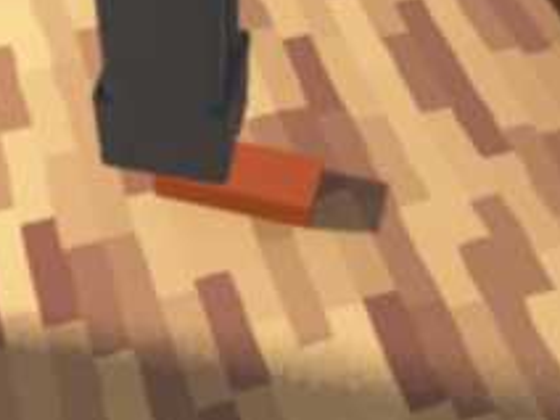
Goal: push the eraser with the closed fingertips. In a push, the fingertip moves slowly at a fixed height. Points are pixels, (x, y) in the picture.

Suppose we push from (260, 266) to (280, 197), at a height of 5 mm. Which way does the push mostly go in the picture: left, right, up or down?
up

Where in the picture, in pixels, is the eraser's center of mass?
(238, 177)

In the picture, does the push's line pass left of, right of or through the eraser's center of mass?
Right of it

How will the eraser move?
It slides, and turns counterclockwise by about 30° (seen from above).
